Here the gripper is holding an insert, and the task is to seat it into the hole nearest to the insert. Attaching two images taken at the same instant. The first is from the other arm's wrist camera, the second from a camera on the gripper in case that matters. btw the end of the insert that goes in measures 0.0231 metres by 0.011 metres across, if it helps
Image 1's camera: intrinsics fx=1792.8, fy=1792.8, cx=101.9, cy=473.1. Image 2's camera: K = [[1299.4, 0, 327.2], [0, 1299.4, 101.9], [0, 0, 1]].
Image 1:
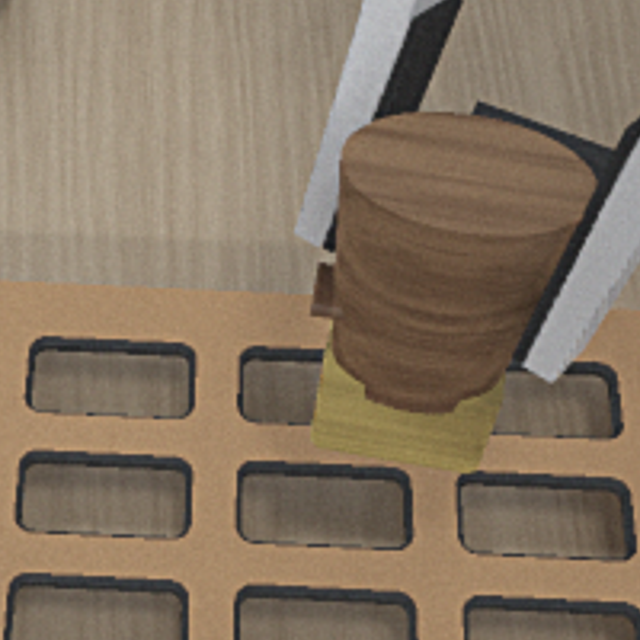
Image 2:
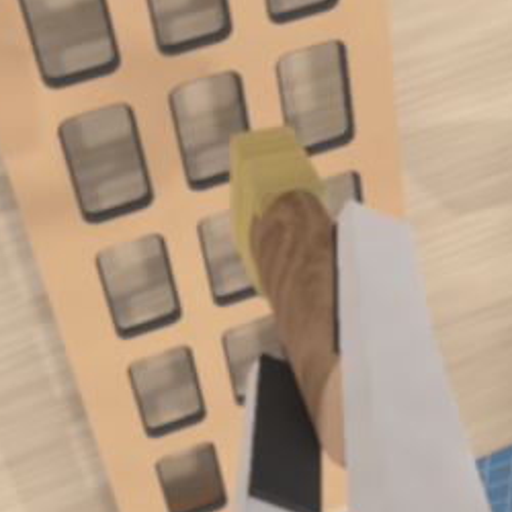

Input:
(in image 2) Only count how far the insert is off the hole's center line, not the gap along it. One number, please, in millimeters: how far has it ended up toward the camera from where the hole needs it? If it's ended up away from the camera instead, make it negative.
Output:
+6.4 mm
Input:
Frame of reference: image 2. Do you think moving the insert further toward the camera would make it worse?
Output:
Yes
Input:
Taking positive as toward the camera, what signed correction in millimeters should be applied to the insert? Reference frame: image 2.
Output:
-6.4 mm
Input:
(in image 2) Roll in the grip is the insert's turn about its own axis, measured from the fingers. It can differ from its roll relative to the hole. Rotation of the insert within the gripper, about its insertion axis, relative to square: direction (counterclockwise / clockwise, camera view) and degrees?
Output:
counterclockwise, 26°
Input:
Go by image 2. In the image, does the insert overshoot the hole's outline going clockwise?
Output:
Yes.
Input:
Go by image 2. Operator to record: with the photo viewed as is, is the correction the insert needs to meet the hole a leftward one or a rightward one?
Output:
Leftward
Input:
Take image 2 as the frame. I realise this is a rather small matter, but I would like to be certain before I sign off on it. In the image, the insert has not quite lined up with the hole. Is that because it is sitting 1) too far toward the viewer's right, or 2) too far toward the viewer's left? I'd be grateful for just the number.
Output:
1
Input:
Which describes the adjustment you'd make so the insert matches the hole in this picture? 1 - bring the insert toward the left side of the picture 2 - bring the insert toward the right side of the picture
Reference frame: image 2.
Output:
1
